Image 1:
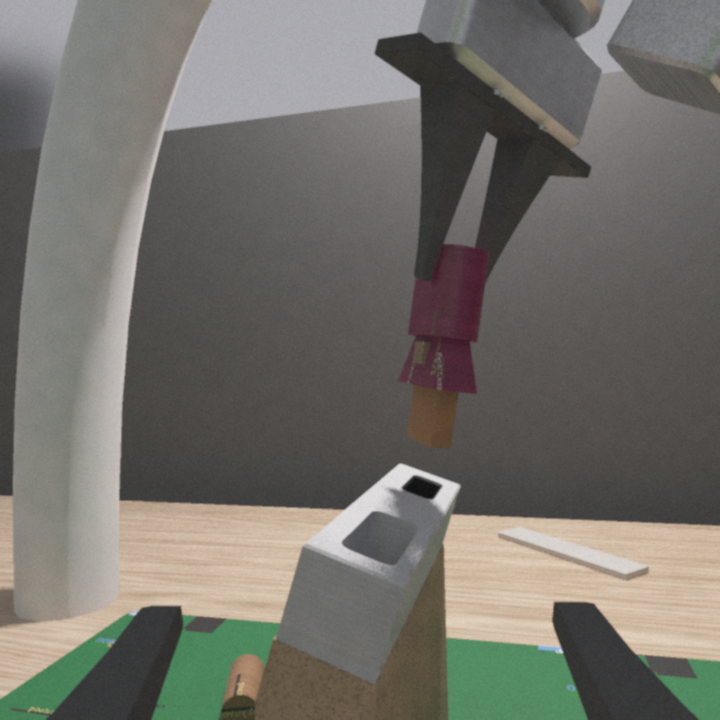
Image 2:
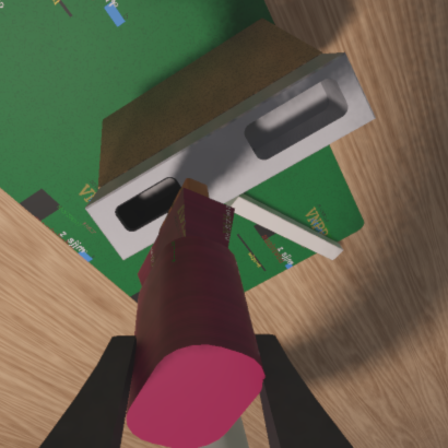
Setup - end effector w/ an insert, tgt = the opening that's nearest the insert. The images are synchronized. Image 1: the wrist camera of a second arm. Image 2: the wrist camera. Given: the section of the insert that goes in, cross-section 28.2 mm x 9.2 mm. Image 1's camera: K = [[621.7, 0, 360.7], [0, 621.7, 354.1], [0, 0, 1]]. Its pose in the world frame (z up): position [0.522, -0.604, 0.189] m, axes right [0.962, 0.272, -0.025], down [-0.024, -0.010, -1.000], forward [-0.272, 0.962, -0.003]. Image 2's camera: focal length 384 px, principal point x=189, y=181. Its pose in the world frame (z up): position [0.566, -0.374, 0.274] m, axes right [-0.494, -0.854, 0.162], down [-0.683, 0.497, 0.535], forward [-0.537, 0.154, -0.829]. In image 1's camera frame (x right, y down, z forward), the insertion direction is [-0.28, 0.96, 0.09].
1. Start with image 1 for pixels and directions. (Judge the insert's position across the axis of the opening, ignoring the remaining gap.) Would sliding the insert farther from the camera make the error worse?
No

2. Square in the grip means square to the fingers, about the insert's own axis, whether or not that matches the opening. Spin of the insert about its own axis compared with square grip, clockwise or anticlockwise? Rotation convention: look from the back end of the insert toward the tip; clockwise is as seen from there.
Clockwise

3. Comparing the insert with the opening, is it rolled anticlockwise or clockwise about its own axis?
Anticlockwise

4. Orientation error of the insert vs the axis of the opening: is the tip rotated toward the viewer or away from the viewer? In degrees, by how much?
4° toward

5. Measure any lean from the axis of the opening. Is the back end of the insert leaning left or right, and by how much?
Left, 9°
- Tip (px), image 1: x=427, y=442
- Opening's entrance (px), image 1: x=422, y=486
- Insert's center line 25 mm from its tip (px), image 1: x=435, y=384
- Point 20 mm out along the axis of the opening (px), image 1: x=435, y=445
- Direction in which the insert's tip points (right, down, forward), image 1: [-0.13, 0.99, 0.00]
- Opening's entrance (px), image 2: x=150, y=204
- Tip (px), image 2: x=182, y=208
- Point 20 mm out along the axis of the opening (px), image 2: x=145, y=221
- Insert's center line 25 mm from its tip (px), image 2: x=184, y=244
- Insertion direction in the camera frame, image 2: [0.00, -0.29, 0.96]
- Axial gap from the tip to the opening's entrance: 23 mm
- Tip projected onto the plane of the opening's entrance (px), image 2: x=183, y=189
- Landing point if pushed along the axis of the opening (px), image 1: x=412, y=493

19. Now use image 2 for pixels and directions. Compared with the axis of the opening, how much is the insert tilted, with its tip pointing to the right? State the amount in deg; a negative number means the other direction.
-4

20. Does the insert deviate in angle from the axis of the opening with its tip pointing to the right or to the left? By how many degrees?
4° left

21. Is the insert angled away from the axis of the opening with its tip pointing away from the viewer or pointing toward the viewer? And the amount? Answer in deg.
9° toward

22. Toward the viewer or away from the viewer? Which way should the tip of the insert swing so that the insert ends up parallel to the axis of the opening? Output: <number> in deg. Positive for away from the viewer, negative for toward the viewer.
9
